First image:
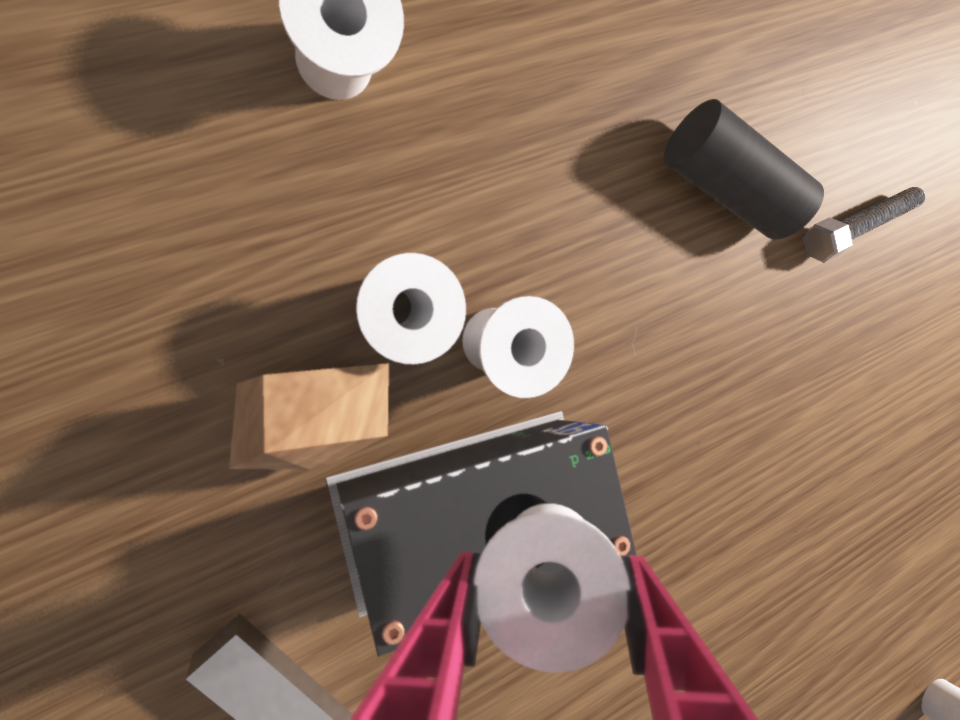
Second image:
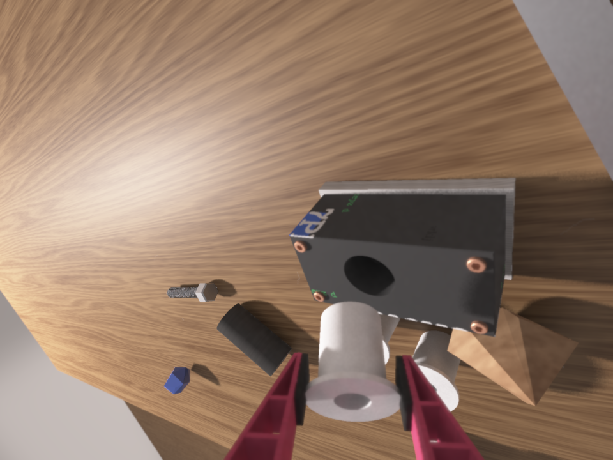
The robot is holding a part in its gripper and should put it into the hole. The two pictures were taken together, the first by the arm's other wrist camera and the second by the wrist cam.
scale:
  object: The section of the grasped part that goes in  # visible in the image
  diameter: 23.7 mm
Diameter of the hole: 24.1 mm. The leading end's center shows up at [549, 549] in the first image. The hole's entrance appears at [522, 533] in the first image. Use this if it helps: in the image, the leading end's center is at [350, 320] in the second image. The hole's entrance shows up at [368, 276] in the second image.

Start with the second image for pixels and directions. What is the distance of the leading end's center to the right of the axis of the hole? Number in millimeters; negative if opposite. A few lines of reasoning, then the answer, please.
Leading end at [350, 320], hole at [368, 276]
Gap along the axis ≈ 23.7 mm
Pushed straight in, it lands at [371, 280]
Its miss has a component of 4.4 px to the right
Scale that way ≈ 2.3 px/mm
Offset = 4.4 / 2.3 = 1.9 mm
Final answer: 1.9

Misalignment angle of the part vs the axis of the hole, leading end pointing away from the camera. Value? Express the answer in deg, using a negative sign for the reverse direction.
7

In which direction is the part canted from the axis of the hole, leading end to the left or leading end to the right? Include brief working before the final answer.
Leading end at [350, 320]
30 mm back along its center line: [352, 395]
If it were straight, that would be at [316, 386]
The difference has a component of 36.2 px to the right
At about 3.06 px/mm, that's 36.2 / 3.06 = 11.8 mm
Its tail end leans asin(11.8 / 30) = 23° that way, so its leading end points to the left
Final answer: Left

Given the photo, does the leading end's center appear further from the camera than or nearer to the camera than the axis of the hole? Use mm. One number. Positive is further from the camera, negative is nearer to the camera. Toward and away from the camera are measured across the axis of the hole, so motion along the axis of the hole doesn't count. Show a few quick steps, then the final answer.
The second image: leading end at [350, 320], hole at [368, 276]
The first image: leading end at [549, 549], hole at [522, 533]
Let g be the gap along the axis, d the offset away from the second image's camera, and s the offset to the right in the second image
s ≈ 1.9 mm
In the second image it looks 18.9 mm out along the axis: 0.76 g + 0.65 d - 0.01 s = 18.9
In the first image it looks -0.6 mm across the axis (down is positive): -0.95 d + 0.32 s = -0.6
Solving: g = 23.8 mm, d = 1.3 mm
Final answer: 1.3
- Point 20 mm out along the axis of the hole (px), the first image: [549, 551]
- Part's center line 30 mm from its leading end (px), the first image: [550, 588]
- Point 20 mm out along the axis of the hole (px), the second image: [350, 309]
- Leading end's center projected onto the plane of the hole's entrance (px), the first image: [517, 527]

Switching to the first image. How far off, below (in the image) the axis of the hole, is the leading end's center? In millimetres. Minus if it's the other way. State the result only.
-1.7

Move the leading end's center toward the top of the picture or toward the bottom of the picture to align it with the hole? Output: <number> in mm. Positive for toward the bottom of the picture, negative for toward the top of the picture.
1.7
